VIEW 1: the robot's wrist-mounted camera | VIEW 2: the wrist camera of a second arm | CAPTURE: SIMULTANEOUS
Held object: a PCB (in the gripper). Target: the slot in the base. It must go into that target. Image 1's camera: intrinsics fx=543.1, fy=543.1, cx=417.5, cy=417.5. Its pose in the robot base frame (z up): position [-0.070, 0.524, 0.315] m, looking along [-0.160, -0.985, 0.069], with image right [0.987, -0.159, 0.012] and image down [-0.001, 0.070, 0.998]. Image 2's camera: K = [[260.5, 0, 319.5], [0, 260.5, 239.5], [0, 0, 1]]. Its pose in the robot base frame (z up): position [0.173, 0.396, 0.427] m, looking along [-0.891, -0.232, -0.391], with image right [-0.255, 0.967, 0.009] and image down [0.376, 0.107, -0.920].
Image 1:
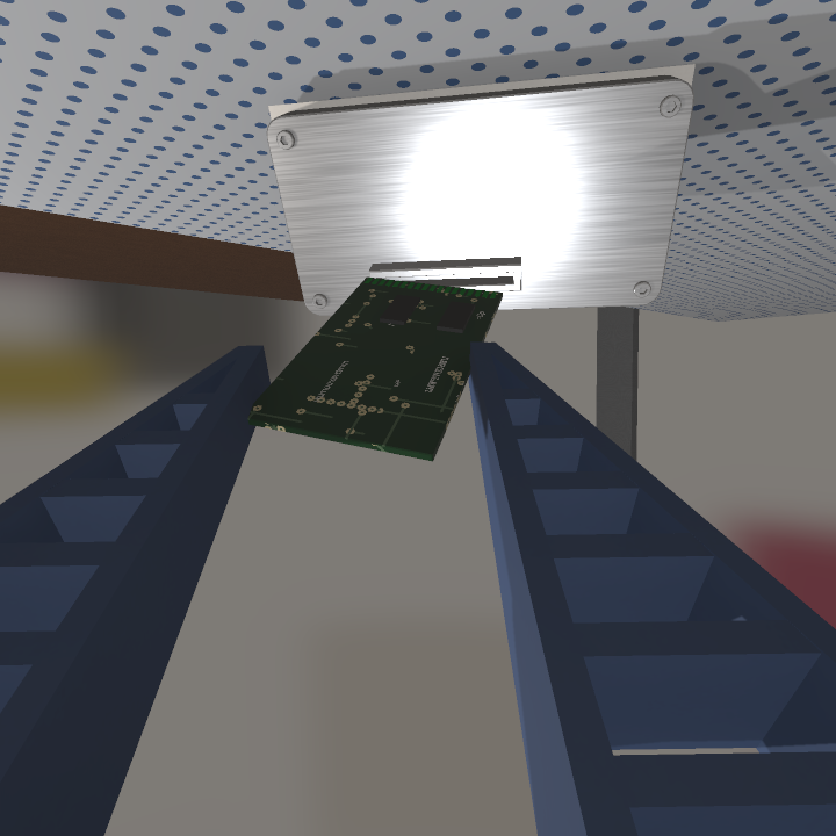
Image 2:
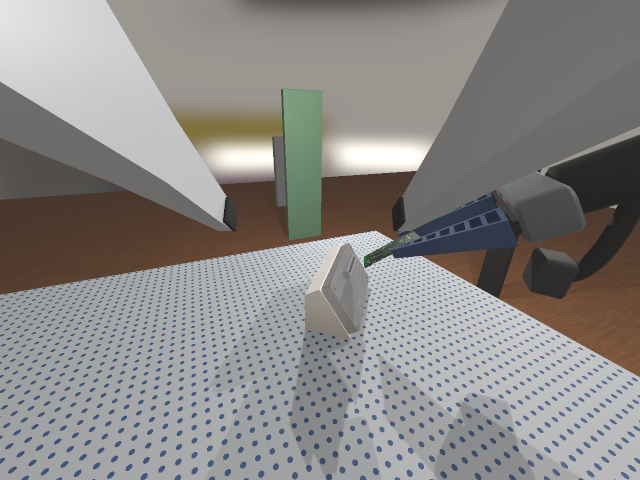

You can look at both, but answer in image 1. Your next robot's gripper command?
Tilt the PCB's rear end 9 deg right and 5 deg to the near side, pivoting on its tip. Twist it 5 deg counterclockwise, as seen from its rear end. Move the PCB 2.7 mm right and 3.0 mm to the far side. Then push it straight in.
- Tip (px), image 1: (432, 286)
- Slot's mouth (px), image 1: (444, 281)
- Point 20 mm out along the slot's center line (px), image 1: (437, 311)
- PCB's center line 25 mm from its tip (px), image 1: (402, 333)
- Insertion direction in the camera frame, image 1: [0.13, -0.59, 0.80]
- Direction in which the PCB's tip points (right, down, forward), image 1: [0.30, -0.61, 0.73]
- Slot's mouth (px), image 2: (352, 264)
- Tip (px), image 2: (364, 262)
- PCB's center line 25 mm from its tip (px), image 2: (384, 251)
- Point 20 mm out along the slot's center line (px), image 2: (368, 257)
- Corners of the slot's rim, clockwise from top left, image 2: (354, 255), (355, 257), (350, 273), (348, 271)
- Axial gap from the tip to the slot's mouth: 13.0 mm
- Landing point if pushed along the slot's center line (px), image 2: (354, 266)
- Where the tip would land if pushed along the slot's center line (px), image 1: (437, 268)
